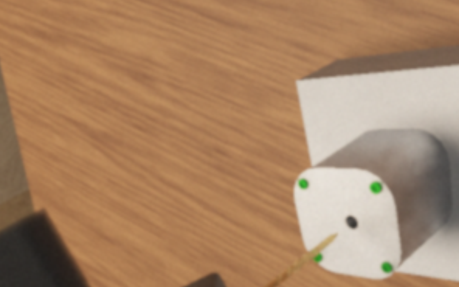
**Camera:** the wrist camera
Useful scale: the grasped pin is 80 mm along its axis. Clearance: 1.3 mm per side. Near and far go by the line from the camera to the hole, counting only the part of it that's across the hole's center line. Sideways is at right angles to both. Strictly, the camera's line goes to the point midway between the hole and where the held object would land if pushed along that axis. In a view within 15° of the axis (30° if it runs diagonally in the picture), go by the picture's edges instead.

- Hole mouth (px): [351, 222]
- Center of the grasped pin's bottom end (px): [338, 233]
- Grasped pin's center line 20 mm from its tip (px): [301, 262]
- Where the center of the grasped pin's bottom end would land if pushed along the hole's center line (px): [349, 223]
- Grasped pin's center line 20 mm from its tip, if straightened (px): [301, 262]
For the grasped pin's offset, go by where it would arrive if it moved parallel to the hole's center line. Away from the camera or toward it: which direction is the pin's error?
Away from the camera.
